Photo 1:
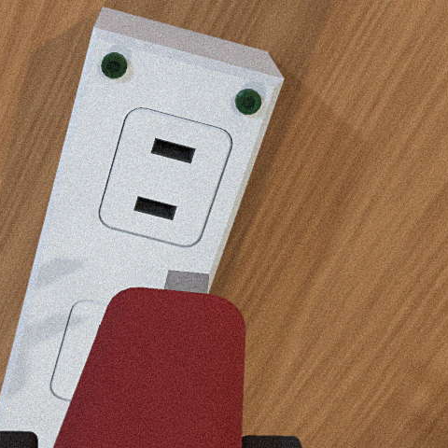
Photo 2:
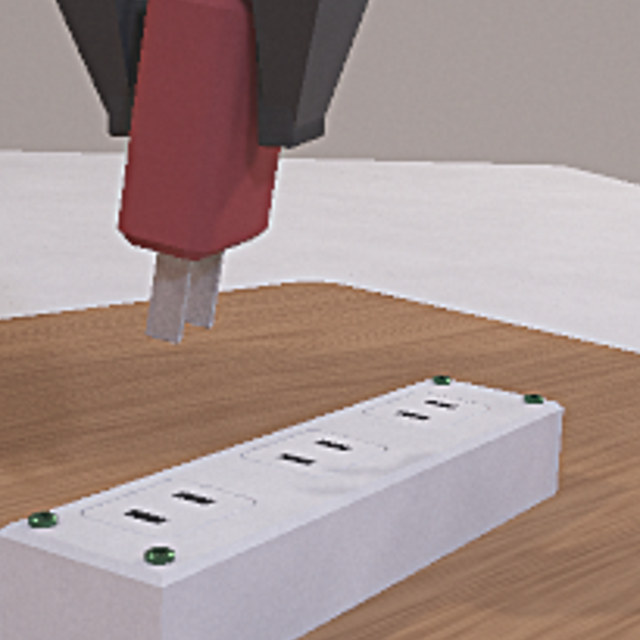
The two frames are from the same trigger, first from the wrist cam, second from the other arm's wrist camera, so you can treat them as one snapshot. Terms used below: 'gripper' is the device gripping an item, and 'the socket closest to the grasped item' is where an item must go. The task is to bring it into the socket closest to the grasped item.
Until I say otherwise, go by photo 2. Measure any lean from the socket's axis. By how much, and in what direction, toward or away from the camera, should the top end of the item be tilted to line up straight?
5° away from the camera
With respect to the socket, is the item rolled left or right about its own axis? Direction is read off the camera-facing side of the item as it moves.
right
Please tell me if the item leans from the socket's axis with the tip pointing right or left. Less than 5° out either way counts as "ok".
left
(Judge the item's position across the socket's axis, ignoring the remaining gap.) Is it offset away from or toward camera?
Away
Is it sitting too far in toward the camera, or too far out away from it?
Too far out away from it
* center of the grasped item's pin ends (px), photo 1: [187, 310]
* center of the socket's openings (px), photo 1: [164, 180]
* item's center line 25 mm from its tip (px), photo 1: [167, 421]
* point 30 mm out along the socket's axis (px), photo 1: [165, 259]
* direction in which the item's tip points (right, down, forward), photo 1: [0.18, -0.28, 0.94]
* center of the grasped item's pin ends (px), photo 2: [179, 332]
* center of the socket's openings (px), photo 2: [170, 507]
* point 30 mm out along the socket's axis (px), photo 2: [175, 343]
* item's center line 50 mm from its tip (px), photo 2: [220, 58]
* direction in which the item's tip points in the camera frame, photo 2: [-0.19, 0.95, 0.25]
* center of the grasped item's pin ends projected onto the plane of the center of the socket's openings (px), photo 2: [174, 489]
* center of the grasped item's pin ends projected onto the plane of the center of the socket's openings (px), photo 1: [181, 222]
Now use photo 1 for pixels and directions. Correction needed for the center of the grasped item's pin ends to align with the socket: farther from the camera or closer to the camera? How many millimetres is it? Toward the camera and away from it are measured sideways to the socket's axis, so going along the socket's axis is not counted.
closer, 9.3 mm
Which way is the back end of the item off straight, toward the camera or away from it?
Toward the camera, by 2°.
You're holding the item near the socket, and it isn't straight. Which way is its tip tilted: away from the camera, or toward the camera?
away
